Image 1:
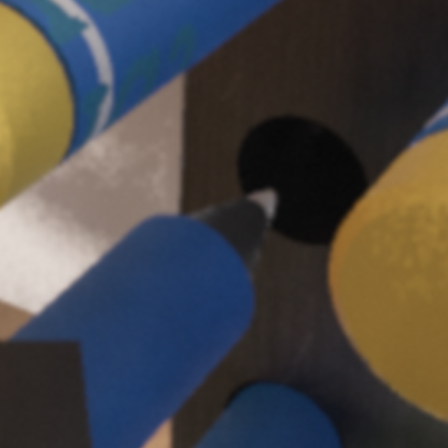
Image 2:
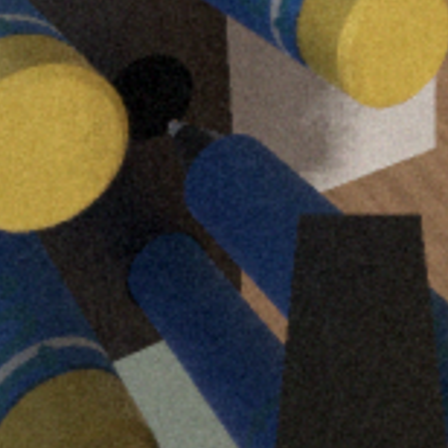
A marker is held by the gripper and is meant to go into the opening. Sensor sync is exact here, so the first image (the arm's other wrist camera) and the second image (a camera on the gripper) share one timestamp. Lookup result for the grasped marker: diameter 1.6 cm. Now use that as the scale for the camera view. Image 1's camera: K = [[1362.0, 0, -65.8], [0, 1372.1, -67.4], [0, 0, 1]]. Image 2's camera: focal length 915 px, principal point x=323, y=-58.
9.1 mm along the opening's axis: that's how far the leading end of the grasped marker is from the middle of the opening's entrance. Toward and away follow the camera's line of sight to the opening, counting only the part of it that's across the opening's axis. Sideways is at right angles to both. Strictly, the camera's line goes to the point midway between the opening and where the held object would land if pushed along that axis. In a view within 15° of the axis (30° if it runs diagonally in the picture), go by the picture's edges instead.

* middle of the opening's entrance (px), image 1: x=301, y=181
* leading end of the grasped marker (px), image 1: x=269, y=196
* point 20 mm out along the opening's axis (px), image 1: x=232, y=251
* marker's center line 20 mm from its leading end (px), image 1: x=195, y=272
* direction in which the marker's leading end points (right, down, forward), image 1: [0.60, -0.27, 0.75]
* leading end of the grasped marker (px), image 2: x=172, y=124
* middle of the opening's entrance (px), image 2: x=151, y=97
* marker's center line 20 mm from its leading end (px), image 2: x=222, y=172
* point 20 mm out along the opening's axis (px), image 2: x=196, y=140
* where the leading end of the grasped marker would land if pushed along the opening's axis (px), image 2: x=153, y=105
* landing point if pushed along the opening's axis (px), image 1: x=299, y=167
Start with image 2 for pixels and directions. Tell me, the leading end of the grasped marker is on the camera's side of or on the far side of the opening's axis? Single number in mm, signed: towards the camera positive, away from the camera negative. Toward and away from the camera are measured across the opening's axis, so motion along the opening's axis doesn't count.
-2
